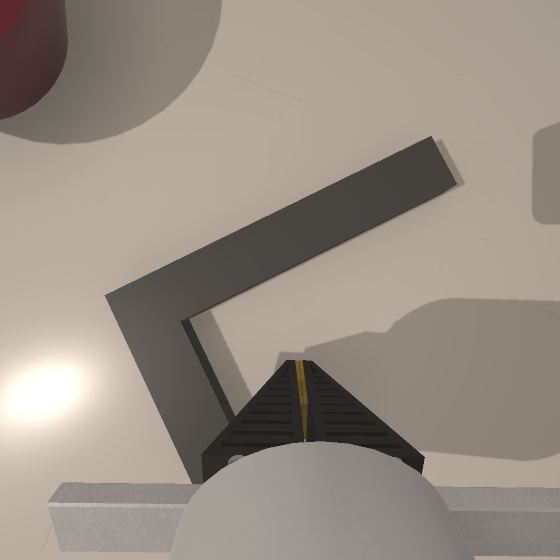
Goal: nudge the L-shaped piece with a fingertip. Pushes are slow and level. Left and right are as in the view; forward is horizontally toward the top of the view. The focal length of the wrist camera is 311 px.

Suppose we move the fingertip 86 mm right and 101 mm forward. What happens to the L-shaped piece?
It slides along with almost no turn.

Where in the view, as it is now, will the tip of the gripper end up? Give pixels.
(489, 147)

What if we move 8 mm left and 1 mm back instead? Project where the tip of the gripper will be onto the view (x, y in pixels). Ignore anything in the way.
(280, 379)

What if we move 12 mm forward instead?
(298, 348)

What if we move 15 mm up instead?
(300, 386)

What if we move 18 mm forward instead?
(298, 335)

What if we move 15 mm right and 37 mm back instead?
(334, 465)
